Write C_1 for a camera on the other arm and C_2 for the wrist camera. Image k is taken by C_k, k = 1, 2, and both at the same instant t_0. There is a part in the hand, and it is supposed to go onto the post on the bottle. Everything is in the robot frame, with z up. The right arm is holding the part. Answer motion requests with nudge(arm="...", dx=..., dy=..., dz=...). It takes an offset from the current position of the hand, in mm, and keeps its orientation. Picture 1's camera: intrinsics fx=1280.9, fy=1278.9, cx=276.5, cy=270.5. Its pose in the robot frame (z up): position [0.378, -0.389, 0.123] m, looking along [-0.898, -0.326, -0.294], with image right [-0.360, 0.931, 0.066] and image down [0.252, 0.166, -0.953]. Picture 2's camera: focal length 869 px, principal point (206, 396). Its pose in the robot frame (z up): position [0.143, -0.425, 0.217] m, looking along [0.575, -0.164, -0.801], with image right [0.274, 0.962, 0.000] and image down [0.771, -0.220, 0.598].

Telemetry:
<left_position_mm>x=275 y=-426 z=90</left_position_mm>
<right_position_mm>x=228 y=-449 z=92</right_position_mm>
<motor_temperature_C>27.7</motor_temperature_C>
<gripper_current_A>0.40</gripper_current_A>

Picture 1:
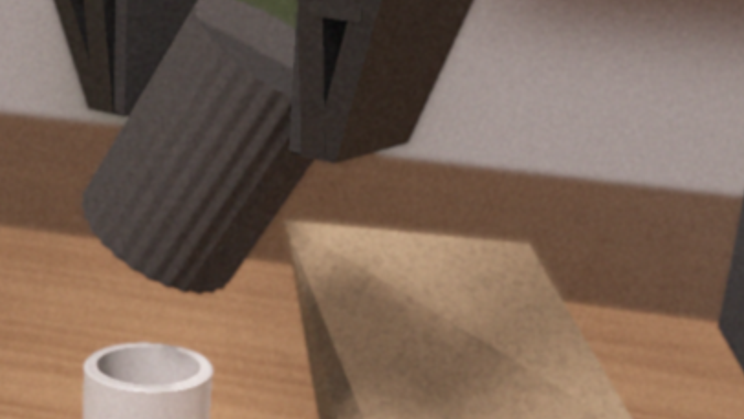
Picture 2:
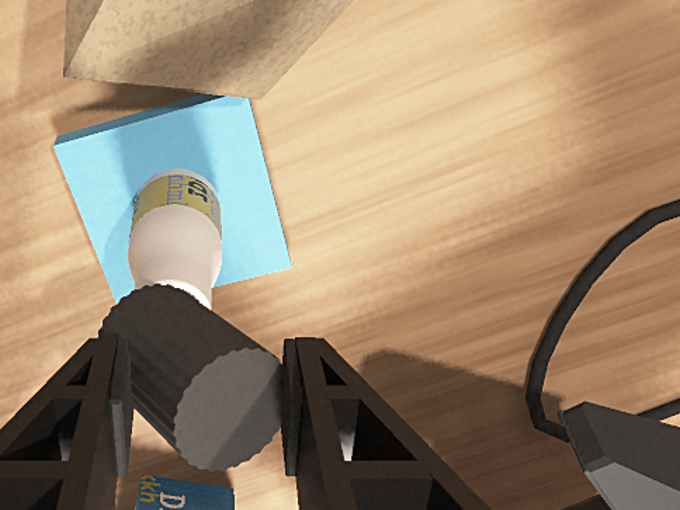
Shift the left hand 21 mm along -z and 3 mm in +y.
nudge(arm="left", dx=0, dy=3, dz=-21)
